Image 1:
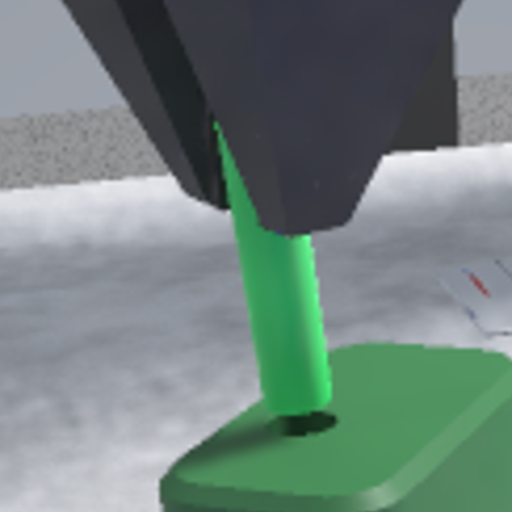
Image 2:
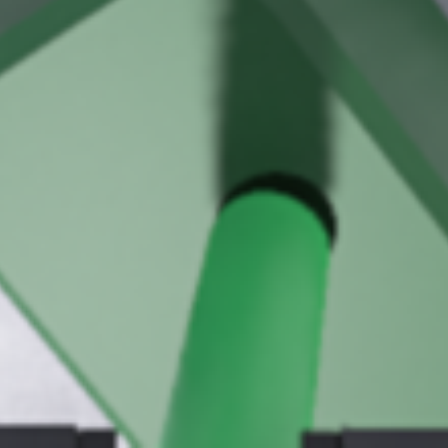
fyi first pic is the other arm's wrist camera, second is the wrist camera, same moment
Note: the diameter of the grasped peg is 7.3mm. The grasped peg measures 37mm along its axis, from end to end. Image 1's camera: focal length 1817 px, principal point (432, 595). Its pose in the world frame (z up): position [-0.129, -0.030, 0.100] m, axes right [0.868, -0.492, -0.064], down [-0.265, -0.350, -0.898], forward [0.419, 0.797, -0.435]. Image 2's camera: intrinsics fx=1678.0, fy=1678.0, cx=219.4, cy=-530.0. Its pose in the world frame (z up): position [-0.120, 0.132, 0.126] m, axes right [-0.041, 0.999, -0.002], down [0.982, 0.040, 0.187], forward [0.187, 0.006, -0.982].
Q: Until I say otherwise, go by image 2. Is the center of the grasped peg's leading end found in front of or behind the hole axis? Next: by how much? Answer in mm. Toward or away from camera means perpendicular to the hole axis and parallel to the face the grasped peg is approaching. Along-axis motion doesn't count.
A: in front, 0.6 mm

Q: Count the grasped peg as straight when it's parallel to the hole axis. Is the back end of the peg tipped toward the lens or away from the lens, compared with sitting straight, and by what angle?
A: Toward the lens, 7°

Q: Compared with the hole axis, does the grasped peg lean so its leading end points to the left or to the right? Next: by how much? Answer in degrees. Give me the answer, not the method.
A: right, 7°

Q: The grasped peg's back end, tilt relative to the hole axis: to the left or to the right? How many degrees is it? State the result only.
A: left, 7°
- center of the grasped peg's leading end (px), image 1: (297, 397)
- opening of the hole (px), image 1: (302, 423)
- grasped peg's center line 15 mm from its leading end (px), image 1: (277, 266)
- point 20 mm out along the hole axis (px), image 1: (283, 238)
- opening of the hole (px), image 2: (276, 228)
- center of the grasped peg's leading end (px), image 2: (268, 253)
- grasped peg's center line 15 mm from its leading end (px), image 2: (240, 413)
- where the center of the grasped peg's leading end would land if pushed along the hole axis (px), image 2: (266, 219)
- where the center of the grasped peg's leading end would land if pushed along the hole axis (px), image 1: (300, 426)

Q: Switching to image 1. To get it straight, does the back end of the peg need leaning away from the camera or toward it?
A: Away from the camera

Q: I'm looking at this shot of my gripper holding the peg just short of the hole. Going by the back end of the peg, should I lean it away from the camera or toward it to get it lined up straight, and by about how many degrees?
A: Away from the camera, 9°
